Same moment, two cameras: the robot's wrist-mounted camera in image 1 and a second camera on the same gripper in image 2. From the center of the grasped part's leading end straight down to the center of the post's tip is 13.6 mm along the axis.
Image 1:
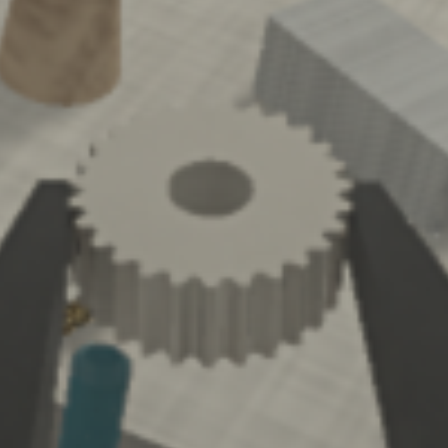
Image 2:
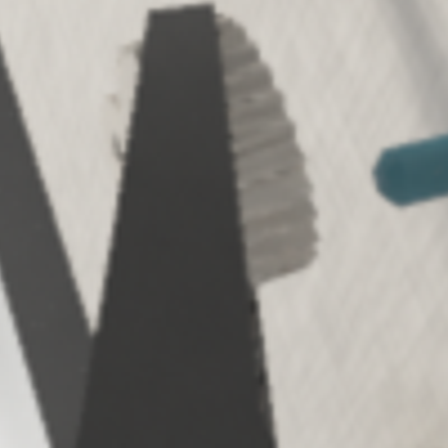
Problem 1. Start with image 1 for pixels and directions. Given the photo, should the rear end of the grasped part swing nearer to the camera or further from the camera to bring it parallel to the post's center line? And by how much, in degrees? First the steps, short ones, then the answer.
If it were straight, the grasped part would be seen about 47° from end-on
It's seen about 46° from end-on
Its rear end leans 47 - 46 = 1° nearer to the camera, so its leading end points further from the camera
So: Further, 1 degree

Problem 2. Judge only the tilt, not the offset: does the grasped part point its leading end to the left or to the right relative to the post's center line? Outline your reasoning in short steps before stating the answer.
Leading end at x=208, y=269
10 mm back along its center line: x=210, y=191
If it were straight, that would be at x=224, y=192
The difference has a component of 13.6 px to the left
At about 10.69 px/mm, that's 13.6 / 10.69 = 1.3 mm
Its rear end leans asin(1.3 / 10) = 7° that way, so its leading end points to the right
So: Right
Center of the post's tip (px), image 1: x=103, y=355
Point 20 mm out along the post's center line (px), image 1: x=127, y=209
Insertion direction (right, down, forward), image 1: [-0.13, 0.81, 0.58]
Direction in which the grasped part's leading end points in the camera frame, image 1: [0.00, 0.81, 0.59]
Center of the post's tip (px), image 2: x=380, y=180
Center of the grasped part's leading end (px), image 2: x=261, y=139
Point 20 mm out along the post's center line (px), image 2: x=200, y=224
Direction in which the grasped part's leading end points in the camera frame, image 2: [0.92, -0.29, 0.25]
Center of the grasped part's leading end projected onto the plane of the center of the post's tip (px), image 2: x=384, y=111
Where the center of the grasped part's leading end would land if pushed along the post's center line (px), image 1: x=187, y=364
